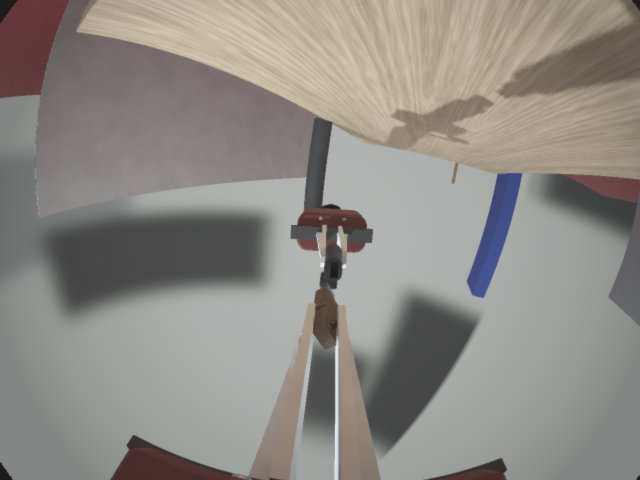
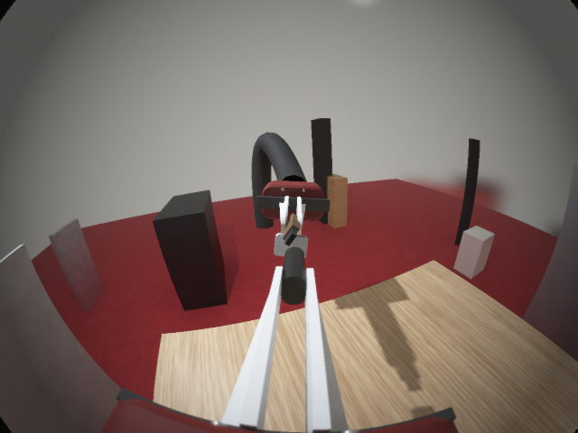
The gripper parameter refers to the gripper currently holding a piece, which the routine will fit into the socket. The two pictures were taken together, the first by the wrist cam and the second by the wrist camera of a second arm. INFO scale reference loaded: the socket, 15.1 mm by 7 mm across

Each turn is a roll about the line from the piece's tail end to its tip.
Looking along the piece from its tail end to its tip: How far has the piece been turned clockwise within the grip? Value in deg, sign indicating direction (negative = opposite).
-31
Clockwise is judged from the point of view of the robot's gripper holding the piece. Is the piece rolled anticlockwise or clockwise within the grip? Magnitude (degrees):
anticlockwise, 31 deg
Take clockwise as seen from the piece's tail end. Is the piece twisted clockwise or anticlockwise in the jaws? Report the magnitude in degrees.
anticlockwise, 31 deg
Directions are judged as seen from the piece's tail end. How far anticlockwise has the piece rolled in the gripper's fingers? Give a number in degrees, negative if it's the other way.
31
